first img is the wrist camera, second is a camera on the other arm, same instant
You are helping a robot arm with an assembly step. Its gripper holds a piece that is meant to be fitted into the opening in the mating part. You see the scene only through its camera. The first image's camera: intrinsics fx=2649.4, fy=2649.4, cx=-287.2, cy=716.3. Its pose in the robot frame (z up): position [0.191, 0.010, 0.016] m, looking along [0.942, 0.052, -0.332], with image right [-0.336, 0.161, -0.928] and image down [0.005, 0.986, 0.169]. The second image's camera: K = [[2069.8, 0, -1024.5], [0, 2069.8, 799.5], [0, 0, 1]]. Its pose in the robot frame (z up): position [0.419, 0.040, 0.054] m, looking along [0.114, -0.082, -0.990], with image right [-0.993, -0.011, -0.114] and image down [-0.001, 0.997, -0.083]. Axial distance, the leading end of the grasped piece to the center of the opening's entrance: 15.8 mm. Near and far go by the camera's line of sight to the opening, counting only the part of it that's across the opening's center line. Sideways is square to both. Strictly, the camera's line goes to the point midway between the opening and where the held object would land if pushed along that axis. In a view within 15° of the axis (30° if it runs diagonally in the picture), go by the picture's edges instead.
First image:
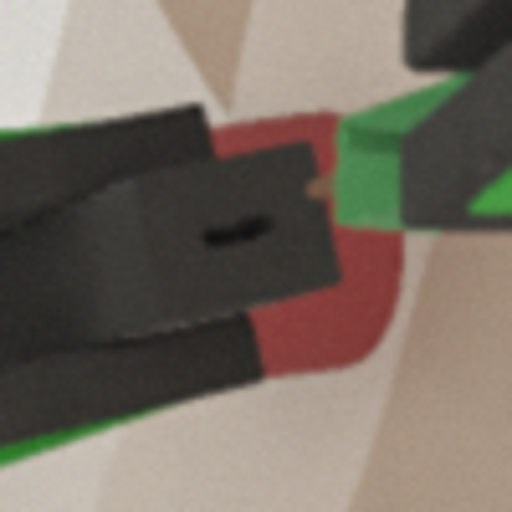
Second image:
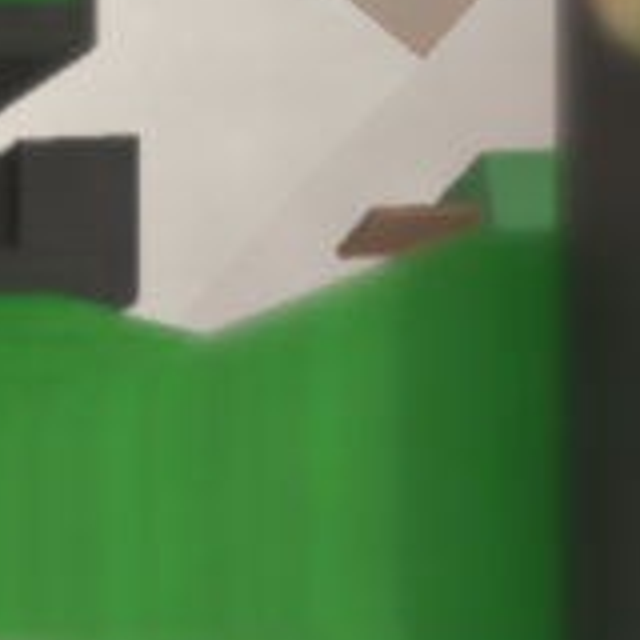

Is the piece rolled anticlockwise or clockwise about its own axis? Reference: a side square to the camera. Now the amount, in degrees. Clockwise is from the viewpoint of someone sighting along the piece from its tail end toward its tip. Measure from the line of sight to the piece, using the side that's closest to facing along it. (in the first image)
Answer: Clockwise, 21°
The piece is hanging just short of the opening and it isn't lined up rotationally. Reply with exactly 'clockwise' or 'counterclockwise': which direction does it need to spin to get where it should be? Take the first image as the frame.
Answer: counterclockwise
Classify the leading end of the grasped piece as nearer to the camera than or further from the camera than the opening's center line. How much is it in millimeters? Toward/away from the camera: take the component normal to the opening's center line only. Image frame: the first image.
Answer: Nearer, 1.4 mm
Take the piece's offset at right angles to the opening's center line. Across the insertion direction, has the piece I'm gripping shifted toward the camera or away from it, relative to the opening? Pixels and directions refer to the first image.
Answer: It has shifted toward the camera.
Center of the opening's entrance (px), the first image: (239, 231)
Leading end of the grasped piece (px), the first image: (341, 192)
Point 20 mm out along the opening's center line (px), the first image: (393, 178)
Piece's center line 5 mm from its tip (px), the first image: (381, 179)
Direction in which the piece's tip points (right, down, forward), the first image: [-0.29, -0.02, 0.96]
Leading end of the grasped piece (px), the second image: (355, 233)
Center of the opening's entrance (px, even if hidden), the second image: (91, 248)
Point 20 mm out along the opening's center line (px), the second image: (412, 238)
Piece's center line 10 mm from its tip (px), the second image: (523, 228)
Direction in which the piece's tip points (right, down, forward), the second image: [-0.99, -0.02, 0.16]
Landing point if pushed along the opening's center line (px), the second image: (99, 241)
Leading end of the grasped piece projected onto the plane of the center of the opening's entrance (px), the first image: (222, 233)
